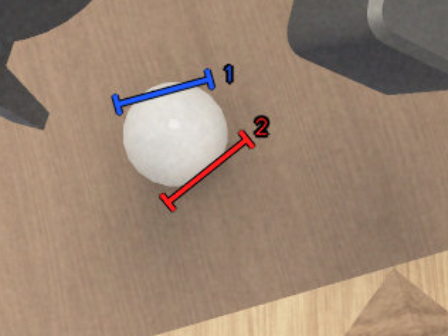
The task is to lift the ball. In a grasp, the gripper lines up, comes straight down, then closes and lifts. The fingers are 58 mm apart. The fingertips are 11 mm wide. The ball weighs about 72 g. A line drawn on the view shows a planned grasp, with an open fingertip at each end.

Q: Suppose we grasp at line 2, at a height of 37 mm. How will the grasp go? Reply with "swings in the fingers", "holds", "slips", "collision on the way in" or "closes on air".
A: slips
